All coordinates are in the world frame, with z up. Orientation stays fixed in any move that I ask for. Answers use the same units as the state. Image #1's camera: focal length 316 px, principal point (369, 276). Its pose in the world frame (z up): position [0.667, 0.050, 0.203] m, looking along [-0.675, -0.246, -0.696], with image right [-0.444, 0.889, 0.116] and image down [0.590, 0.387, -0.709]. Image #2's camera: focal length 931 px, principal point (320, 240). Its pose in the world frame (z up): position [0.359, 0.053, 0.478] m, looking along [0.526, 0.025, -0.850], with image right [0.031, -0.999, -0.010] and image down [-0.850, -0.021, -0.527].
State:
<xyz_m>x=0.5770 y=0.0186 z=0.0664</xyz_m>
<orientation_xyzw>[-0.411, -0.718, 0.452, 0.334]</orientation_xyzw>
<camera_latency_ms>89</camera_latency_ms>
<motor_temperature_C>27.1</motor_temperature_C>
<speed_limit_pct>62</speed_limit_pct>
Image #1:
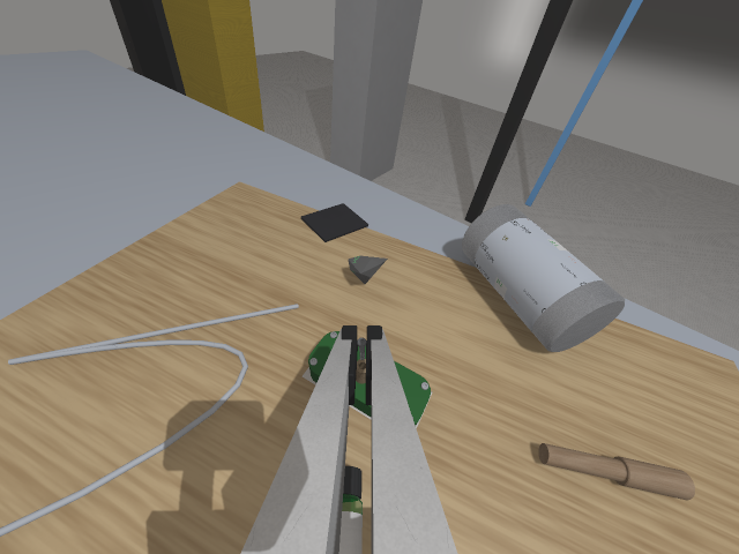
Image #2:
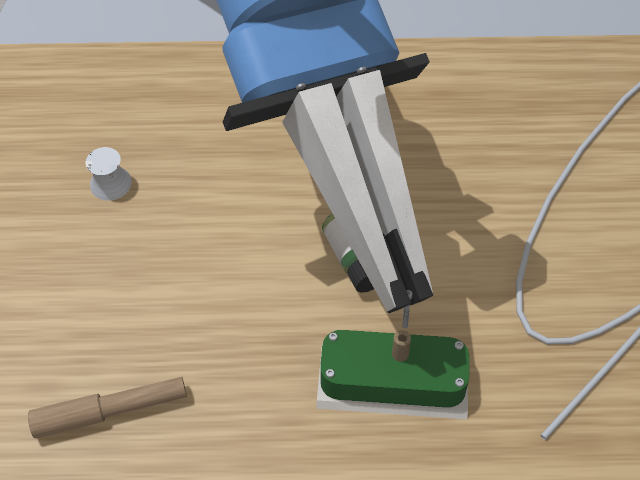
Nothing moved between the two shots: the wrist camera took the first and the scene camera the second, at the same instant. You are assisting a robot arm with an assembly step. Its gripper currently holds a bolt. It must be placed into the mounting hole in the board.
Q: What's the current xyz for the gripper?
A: x=0.5770 y=0.0186 z=0.0664

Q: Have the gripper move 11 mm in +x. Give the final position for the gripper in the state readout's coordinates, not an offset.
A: x=0.5880 y=0.0186 z=0.0664
